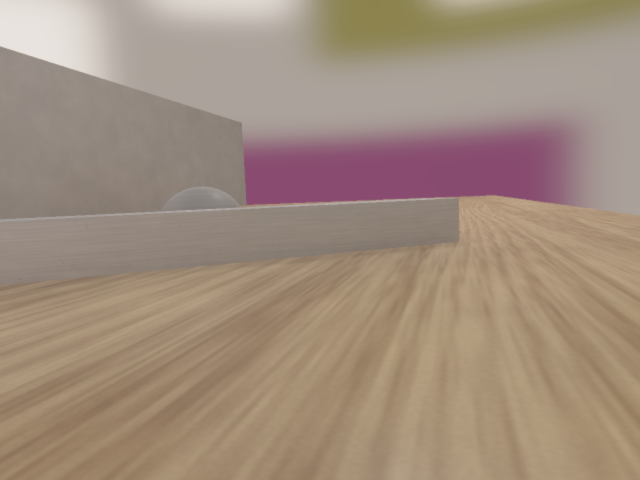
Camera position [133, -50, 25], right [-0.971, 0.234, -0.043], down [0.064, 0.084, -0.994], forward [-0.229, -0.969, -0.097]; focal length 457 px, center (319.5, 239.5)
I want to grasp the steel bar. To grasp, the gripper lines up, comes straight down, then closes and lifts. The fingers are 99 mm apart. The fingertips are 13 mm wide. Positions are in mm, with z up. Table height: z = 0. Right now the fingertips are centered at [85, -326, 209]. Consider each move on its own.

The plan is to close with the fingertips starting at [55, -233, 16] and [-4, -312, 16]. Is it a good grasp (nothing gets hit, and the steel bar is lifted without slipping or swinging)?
No

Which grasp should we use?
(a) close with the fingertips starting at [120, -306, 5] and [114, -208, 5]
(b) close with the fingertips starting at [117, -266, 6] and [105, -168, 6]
(a)

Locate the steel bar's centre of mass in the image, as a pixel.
[252, 231]

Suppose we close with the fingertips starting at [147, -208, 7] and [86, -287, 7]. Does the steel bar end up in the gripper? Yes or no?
No

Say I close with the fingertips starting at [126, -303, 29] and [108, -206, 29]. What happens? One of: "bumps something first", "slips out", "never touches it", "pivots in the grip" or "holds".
never touches it

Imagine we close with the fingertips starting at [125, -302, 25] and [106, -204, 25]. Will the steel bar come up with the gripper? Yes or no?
No
